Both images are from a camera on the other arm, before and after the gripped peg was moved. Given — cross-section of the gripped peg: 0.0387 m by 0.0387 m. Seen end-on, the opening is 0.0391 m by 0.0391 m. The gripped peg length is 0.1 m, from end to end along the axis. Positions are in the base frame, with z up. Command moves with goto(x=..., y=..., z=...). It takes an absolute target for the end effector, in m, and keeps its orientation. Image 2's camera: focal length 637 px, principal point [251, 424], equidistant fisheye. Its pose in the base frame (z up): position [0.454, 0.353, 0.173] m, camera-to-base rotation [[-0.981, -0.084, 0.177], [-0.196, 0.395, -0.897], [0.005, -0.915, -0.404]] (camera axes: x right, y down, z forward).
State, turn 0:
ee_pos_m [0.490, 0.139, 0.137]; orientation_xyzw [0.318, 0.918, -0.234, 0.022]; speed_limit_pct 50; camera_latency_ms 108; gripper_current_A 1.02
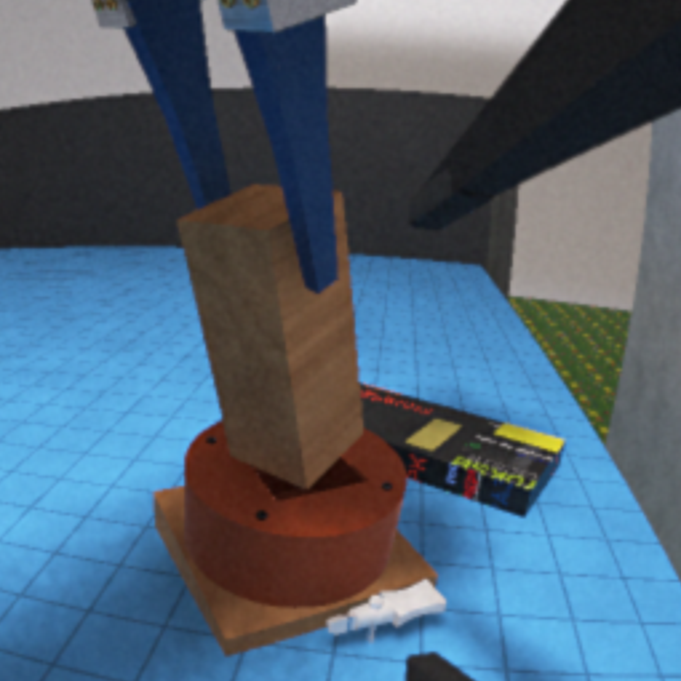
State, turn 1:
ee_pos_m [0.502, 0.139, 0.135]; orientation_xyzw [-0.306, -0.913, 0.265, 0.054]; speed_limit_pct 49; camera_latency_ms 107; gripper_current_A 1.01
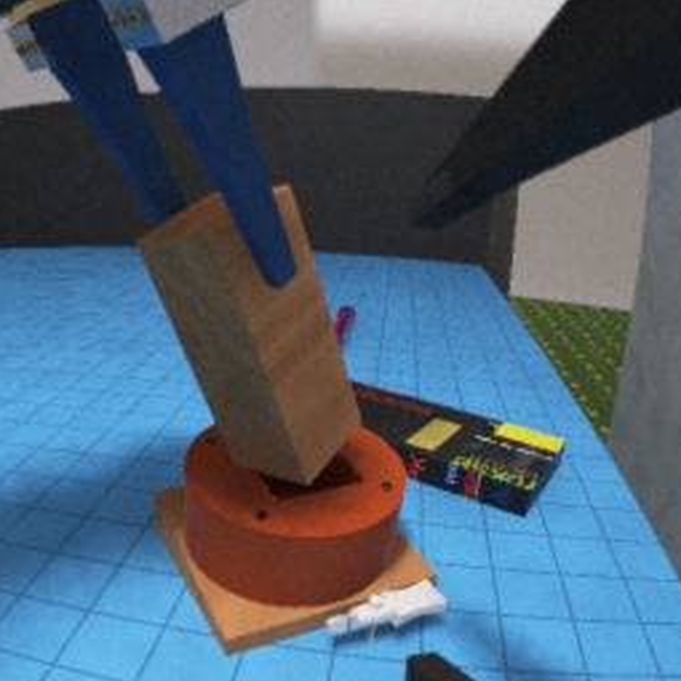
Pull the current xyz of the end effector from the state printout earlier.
[0.502, 0.139, 0.135]
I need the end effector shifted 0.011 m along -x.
goto(x=0.491, y=0.139, z=0.135)
